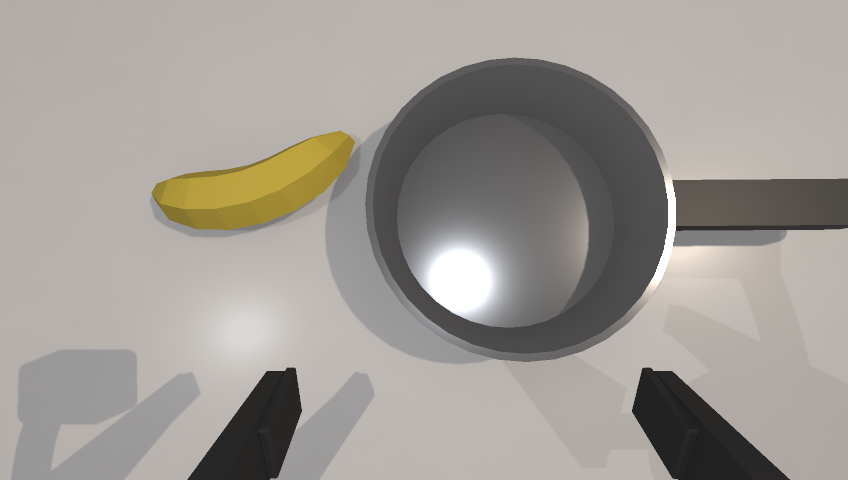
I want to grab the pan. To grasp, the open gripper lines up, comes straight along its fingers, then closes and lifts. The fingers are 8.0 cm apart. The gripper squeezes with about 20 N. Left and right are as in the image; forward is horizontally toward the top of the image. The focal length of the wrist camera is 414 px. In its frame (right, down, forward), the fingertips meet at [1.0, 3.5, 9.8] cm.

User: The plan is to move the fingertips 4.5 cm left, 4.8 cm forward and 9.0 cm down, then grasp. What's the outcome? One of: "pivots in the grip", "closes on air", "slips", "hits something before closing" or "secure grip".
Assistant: pivots in the grip
